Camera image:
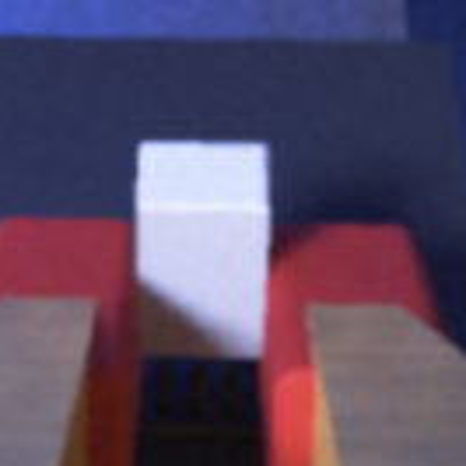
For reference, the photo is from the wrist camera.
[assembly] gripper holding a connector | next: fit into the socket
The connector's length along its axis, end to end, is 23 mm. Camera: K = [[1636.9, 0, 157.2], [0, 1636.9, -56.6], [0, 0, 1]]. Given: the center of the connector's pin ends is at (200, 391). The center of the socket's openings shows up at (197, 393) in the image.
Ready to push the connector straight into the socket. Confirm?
Yes. It's lined up and straight, so guide it straight in.

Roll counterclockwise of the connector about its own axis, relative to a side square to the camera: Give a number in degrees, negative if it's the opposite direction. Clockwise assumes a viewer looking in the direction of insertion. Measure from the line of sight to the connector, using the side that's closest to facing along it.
0

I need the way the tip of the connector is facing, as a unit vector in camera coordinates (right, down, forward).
[0.01, 0.79, 0.61]

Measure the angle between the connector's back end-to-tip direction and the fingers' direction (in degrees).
63°

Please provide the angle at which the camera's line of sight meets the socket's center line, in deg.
37°

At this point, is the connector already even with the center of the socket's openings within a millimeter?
yes

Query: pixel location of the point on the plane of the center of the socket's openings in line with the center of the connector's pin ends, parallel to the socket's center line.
(200, 393)

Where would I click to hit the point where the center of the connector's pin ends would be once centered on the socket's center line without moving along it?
(197, 391)
